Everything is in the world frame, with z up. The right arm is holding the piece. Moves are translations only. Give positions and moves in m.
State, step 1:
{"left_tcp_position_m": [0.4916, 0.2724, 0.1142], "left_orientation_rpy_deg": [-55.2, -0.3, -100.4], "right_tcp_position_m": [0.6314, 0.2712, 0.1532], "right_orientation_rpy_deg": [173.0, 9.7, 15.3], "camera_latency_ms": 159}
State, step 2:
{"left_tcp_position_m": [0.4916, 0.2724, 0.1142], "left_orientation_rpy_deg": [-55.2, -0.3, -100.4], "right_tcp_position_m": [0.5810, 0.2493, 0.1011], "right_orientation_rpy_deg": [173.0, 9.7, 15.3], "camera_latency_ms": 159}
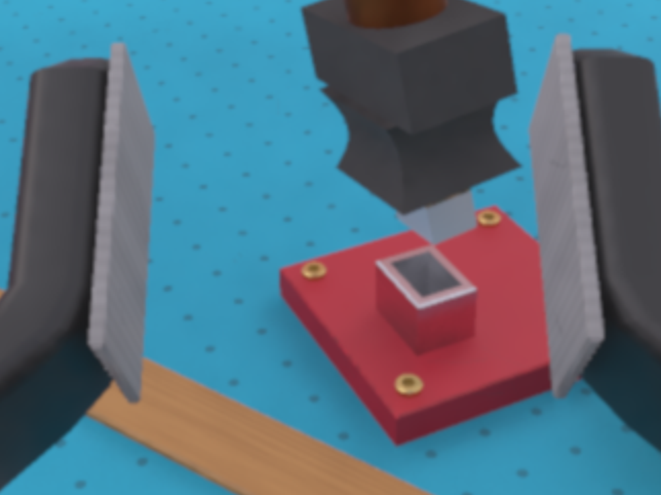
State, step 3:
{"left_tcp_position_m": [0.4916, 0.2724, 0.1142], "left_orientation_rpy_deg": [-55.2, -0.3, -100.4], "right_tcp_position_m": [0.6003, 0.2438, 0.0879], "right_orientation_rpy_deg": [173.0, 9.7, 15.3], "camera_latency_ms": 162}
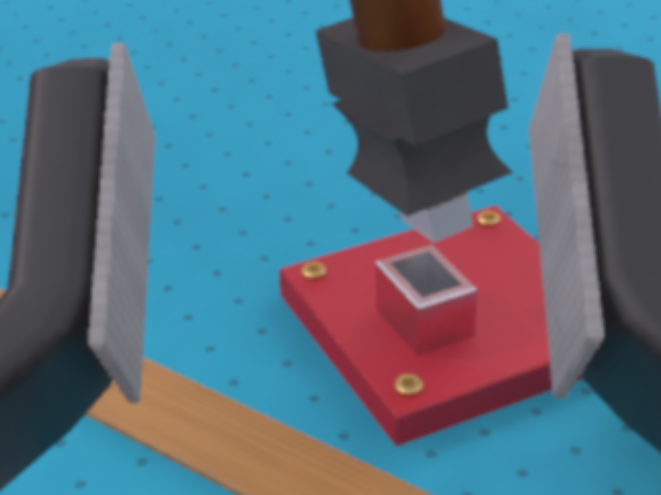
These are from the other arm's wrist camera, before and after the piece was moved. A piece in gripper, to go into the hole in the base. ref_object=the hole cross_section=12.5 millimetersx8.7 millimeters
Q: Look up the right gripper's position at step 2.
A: [0.5810, 0.2493, 0.1011]

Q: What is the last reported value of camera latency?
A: 162 ms
